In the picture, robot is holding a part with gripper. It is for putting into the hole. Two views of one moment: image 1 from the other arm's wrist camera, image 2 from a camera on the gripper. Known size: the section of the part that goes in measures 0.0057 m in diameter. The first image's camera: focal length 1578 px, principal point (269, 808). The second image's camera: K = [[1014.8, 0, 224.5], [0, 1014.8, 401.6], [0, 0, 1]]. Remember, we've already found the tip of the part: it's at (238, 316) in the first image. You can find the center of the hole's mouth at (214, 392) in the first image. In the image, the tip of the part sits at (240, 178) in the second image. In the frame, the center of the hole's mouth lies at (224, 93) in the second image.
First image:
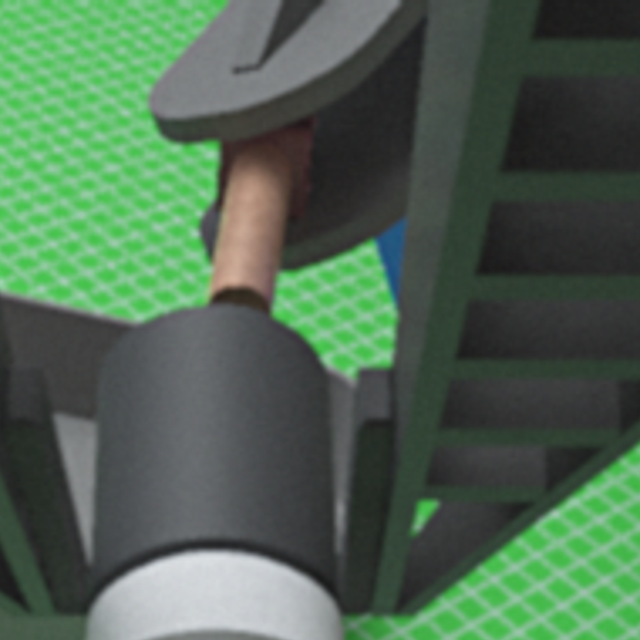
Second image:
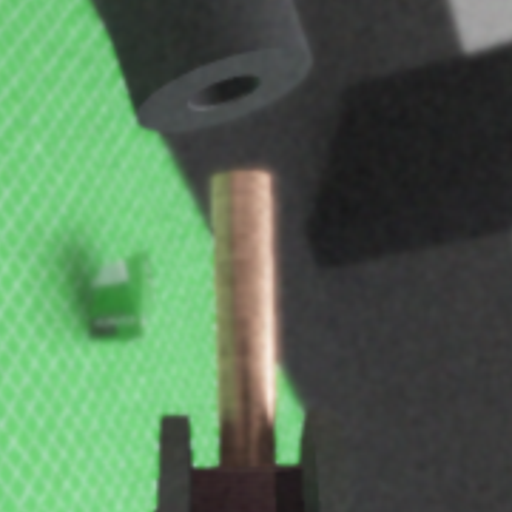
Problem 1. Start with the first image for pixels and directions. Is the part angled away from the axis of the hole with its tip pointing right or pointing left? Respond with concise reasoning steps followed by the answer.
Tip at (238, 316)
30 mm back along its center line: (263, 164)
If it were straight, that would be at (235, 80)
The difference has a component of 28.7 px right
At about 10.66 px/mm, that's 28.7 / 10.66 = 2.7 mm
Its rear end leans asin(2.7 / 30) = 5° that way, so its tip points left
Final answer: left
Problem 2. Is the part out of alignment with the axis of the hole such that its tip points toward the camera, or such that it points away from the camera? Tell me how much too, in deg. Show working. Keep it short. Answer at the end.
Tip at (238, 316)
30 mm back along its center line: (263, 164)
If it were straight, that would be at (235, 80)
The difference has a component of 75.0 px away from the camera
At about 9.25 px/mm, that's 75.0 / 9.25 = 8.1 mm
Its rear end leans asin(8.1 / 30) = 16° that way, so its tip points toward the camera
Final answer: toward, 16°
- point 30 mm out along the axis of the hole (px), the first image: (213, 141)
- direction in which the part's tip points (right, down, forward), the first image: [-0.07, 0.70, -0.71]
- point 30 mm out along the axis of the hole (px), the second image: (317, 381)
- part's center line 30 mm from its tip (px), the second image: (248, 487)
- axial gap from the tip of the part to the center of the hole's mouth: 9.0 mm
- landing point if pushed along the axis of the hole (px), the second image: (212, 91)
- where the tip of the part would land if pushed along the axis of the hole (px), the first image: (239, 397)
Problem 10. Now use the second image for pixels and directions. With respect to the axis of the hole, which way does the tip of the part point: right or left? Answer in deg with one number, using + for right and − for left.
17
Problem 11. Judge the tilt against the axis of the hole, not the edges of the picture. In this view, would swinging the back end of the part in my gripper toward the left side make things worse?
Yes
